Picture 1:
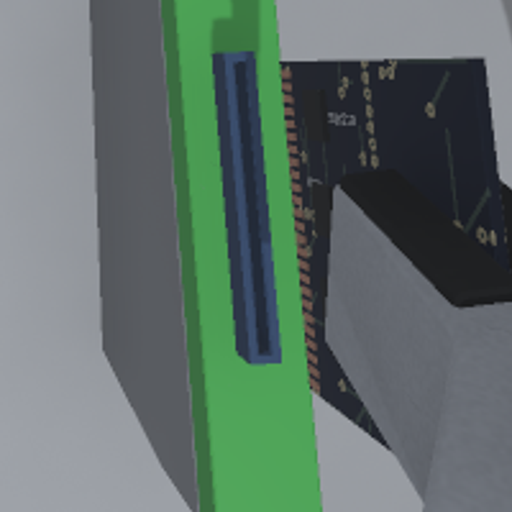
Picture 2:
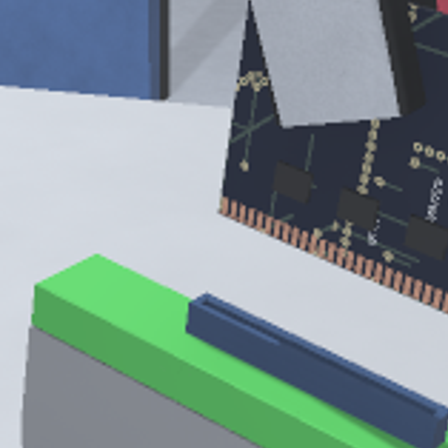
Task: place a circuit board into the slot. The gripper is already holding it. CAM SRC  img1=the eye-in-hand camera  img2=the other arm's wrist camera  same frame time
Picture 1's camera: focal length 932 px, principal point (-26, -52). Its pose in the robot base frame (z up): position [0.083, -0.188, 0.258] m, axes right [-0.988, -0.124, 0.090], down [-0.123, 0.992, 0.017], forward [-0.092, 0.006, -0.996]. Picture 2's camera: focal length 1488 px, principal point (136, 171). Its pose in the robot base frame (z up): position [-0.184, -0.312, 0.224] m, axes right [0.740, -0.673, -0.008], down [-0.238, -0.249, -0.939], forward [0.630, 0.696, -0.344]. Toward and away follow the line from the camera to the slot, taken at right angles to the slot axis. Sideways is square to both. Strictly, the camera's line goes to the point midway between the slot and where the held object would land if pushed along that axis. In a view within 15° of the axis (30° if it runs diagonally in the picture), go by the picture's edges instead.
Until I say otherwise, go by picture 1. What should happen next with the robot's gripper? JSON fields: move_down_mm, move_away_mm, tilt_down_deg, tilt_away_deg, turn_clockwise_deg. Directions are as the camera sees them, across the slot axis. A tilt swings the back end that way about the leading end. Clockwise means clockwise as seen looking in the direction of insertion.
{"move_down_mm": 0.1, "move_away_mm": 0.2, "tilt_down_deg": 0, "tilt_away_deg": 0, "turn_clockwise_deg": 0}

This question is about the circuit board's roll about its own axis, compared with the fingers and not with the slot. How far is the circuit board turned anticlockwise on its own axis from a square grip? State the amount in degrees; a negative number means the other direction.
-3
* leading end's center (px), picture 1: (298, 221)
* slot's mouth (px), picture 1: (252, 204)
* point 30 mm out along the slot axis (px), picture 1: (327, 233)
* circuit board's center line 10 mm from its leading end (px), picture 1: (326, 232)
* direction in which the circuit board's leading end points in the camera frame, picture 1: [-0.08, 0.13, 0.99]
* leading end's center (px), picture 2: (333, 262)
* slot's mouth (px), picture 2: (314, 353)
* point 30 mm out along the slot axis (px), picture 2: (340, 213)
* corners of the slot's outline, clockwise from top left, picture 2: (202, 302), (208, 299), (437, 409), (432, 413)
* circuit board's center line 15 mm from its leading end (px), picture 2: (346, 189)
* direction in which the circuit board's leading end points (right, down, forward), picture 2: [-0.10, 0.90, 0.43]
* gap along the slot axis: 20 mm
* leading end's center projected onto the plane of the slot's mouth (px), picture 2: (316, 353)
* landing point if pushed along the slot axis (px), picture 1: (251, 203)
